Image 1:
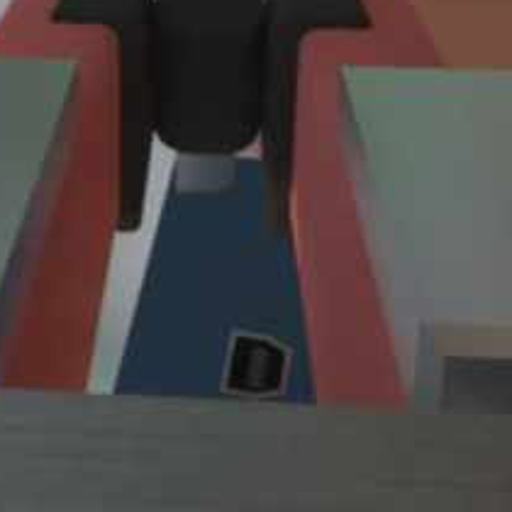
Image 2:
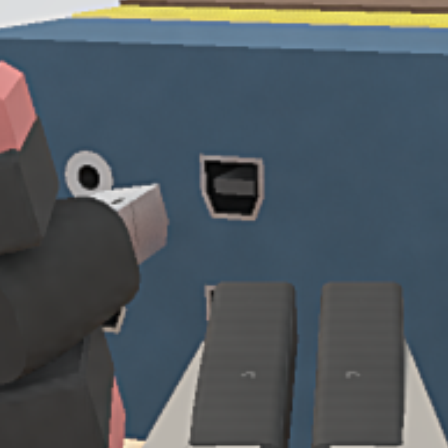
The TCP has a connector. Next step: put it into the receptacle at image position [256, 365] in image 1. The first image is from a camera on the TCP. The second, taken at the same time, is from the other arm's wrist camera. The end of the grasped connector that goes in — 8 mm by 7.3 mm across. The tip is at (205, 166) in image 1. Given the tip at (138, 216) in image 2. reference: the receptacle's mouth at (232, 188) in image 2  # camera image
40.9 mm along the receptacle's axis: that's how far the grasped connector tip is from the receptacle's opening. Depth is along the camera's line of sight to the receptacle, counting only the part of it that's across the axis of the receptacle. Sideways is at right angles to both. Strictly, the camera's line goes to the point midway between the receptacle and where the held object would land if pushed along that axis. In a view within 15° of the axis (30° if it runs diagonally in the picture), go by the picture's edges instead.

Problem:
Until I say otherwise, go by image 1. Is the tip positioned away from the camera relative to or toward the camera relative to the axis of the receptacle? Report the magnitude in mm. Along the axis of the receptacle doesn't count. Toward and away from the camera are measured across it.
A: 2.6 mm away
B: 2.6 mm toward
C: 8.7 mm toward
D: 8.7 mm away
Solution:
D
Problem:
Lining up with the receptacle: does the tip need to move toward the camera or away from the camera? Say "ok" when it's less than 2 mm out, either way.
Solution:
Toward
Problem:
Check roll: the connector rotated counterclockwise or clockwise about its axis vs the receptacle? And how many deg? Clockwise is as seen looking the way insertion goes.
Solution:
Counterclockwise, 10°
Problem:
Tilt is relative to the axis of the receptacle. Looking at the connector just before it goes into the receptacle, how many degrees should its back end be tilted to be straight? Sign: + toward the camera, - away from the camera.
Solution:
-2°
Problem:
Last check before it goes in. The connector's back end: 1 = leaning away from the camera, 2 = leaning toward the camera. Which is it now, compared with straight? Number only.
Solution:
2
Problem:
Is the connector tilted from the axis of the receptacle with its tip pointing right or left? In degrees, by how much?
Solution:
Left, 6°
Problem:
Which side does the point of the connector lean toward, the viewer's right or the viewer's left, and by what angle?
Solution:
The viewer's left, 6°
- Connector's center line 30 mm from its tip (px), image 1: (209, 12)
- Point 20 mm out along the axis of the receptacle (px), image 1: (249, 302)
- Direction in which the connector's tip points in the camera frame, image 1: [0.05, 0.66, 0.75]
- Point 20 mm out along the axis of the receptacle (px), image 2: (168, 219)
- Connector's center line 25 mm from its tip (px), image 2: (14, 299)
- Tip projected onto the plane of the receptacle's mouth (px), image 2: (276, 152)
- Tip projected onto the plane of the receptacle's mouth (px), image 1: (228, 315)
